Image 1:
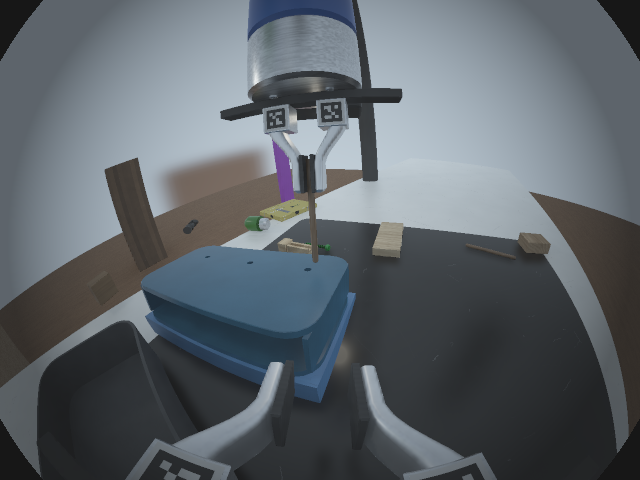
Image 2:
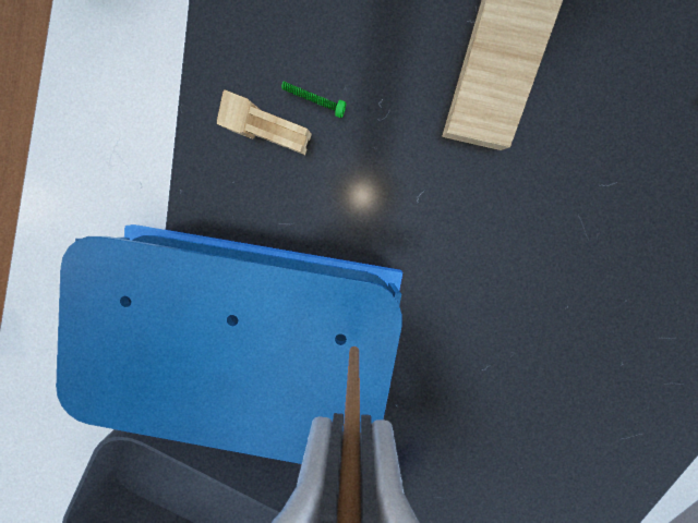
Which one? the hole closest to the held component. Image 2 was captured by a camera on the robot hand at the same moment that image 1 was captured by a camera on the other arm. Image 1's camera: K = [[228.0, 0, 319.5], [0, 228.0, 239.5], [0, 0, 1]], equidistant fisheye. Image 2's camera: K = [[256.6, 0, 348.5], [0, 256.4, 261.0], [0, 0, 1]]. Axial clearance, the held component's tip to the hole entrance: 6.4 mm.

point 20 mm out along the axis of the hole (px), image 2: (337, 360)
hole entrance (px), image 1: (307, 269)
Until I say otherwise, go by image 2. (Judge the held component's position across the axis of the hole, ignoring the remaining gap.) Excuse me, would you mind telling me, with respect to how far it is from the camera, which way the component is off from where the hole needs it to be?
Too far from the camera
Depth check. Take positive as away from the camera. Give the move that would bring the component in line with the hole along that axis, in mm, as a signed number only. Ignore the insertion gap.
-1.0
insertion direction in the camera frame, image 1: [0.06, 0.95, 0.32]
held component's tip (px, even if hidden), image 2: (354, 349)
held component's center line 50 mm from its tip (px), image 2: (351, 441)
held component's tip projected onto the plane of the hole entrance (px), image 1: (316, 270)
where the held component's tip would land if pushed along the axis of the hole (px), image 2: (354, 343)
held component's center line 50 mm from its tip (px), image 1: (310, 190)
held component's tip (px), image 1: (315, 262)
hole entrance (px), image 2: (340, 339)
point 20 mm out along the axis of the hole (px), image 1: (305, 243)
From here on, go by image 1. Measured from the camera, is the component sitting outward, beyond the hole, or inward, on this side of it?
Inward
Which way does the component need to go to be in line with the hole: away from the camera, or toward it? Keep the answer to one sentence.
It needs to go away from the camera.
